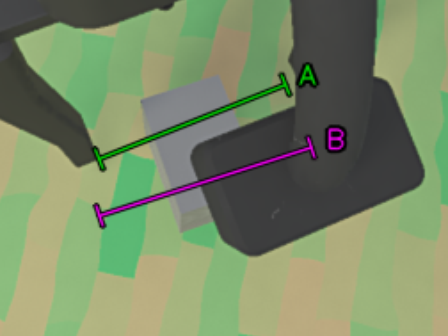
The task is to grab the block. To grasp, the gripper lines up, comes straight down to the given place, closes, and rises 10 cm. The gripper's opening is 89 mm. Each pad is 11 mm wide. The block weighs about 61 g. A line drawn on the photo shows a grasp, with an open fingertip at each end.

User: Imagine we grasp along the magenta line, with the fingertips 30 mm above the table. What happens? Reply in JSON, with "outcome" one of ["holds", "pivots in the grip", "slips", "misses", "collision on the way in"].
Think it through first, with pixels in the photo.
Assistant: Open fingertips: (99, 215) and (311, 147)
Way in: clear.
The fingers overlap it by 12 mm from their tips.
Width at the pads: 32 mm
Once gripped, the pads press on it head-on.
Weight: about 61 g
Center of mass: (198, 156), 13 mm horizontally from the middle of where it's gripped
The pads can hold that.
Answer: {"outcome": "holds"}
